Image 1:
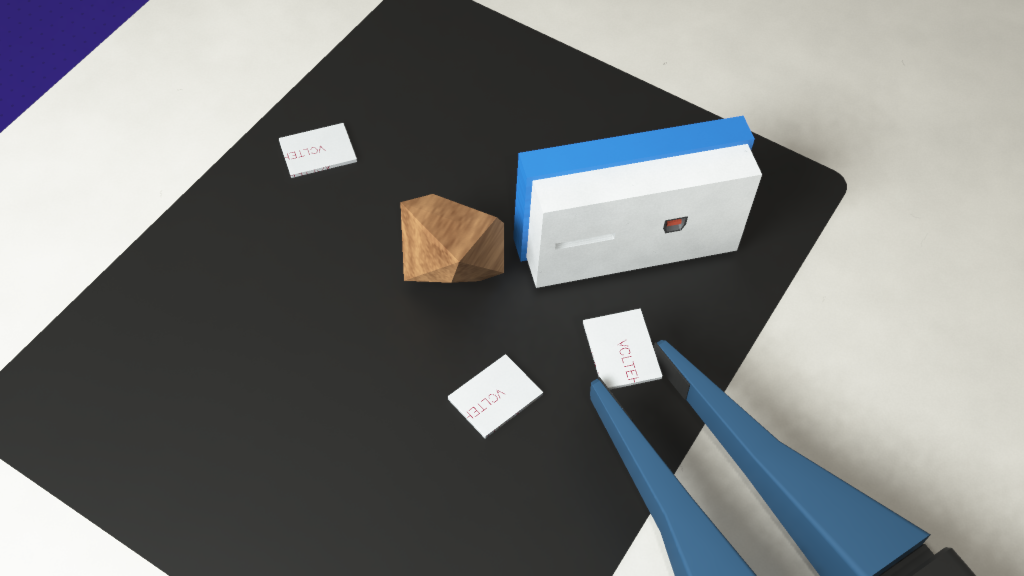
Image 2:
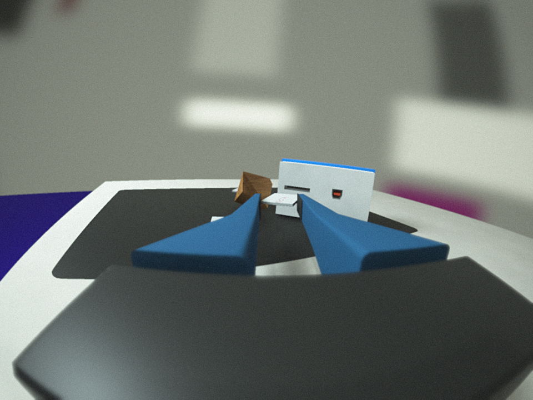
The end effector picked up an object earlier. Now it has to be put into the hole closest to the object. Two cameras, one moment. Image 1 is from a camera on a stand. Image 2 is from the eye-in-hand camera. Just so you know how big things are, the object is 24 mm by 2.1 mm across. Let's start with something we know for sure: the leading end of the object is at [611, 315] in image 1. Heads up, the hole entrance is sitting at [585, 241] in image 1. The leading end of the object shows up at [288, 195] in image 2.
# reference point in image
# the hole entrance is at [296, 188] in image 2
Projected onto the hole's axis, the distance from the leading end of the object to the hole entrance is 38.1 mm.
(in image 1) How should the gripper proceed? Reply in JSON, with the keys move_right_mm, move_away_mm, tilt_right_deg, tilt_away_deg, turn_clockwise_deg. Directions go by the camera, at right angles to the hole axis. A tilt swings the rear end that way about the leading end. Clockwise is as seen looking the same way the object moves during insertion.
{"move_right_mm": -0.2, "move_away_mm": -0.4, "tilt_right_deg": 2, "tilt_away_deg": -1, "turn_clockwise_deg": 4}
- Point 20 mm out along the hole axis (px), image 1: [598, 279]
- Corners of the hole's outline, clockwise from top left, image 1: [555, 243], [615, 232], [614, 239], [554, 249]
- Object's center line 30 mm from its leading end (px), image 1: [631, 379]
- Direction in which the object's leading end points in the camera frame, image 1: [-0.21, -0.82, 0.53]
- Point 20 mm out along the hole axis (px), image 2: [292, 191]
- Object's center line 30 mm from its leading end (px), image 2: [277, 203]
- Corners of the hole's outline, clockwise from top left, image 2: [284, 185], [310, 188], [309, 192], [284, 189]
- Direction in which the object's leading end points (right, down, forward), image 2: [0.35, -0.20, 0.91]
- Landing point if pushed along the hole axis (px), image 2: [297, 189]
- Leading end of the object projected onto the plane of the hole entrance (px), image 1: [585, 241]
